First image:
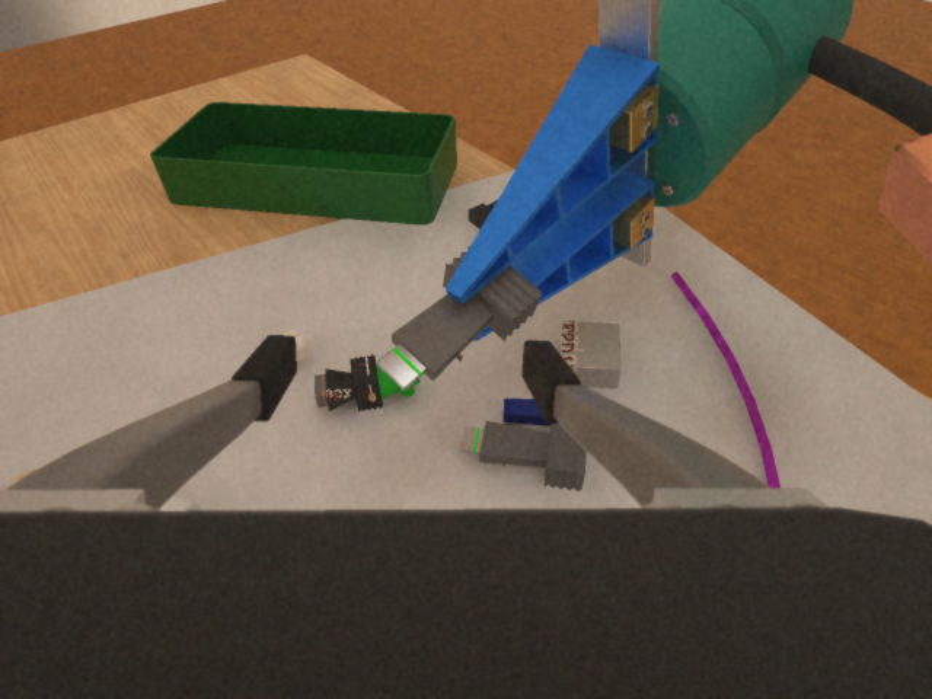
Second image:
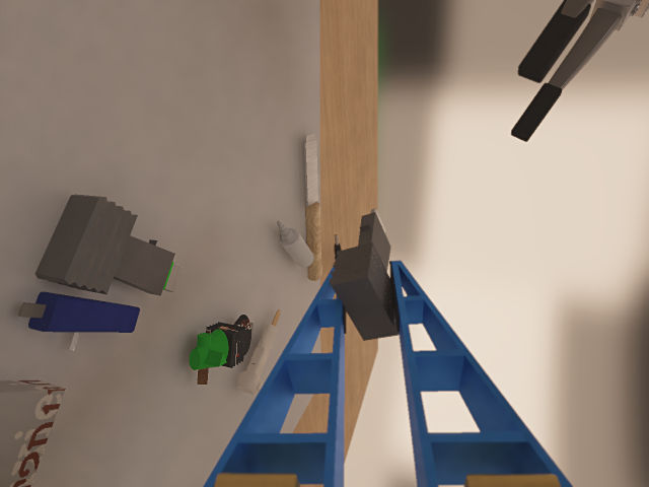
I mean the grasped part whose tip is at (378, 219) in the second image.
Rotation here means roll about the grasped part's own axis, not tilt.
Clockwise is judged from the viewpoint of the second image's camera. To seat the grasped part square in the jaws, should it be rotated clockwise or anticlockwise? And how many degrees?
Clockwise, 19°
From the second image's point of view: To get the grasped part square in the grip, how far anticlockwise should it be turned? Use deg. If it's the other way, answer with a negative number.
-19
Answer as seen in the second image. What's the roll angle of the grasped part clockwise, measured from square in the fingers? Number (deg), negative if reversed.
-19
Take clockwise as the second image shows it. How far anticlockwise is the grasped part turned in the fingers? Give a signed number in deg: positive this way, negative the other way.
+19
